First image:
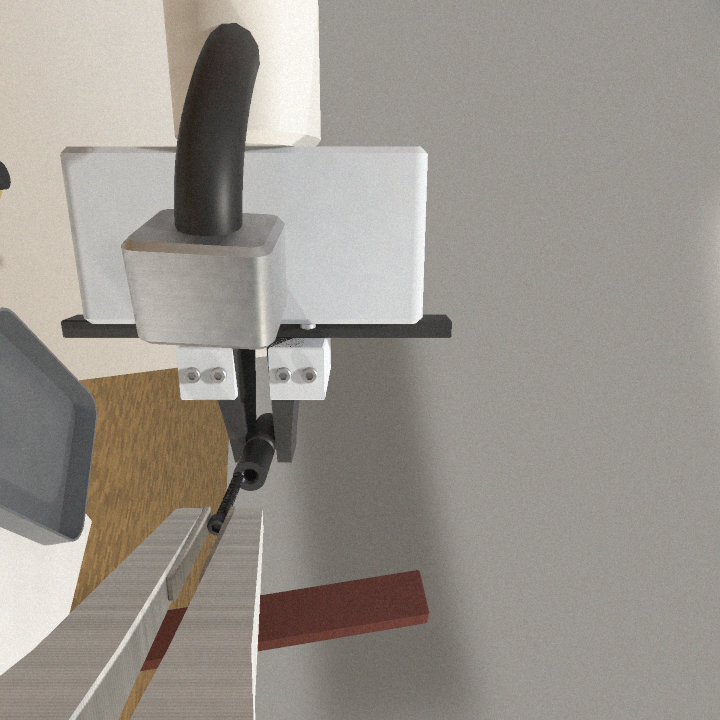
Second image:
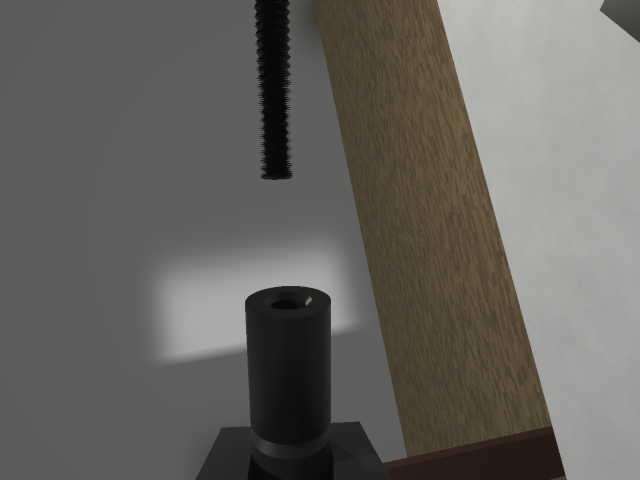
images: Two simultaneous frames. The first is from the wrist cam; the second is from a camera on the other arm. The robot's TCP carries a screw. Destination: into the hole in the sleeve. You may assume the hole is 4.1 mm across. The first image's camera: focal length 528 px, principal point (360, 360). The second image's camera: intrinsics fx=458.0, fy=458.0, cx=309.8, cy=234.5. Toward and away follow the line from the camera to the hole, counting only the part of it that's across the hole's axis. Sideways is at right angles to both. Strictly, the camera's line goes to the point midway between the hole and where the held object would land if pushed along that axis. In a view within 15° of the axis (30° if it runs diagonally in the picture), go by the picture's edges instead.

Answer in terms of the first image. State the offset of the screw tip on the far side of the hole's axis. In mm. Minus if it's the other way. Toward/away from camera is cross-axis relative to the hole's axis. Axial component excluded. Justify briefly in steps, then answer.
The first image: tip at (238, 476), hole at (249, 476)
The second image: tip at (276, 178), hole at (288, 300)
Let g be the gap along the axis, d the offset away from the first image's camera, and s the offset to the right in the first image
s ≈ -2.8 mm
In the first image it looks 0.8 mm out along the axis: 0.54 g + 0.84 d + 0.01 s = 0.8
In the second image it looks 10.8 mm out along the axis: 0.93 g + 0.34 d + 0.14 s = 10.8
Solving: g = 15.3 mm, d = -8.8 mm
=> -8.8
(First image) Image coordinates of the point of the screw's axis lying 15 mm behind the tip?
(225, 508)
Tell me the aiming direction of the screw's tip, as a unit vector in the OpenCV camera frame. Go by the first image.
[0.00, -0.31, 0.95]
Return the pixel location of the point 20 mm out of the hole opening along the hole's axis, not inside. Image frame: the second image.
(284, 122)
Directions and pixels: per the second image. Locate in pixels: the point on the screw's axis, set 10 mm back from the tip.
(273, 58)
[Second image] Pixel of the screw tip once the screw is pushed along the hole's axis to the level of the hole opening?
(280, 335)
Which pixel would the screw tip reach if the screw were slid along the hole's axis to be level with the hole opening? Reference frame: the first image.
(250, 449)
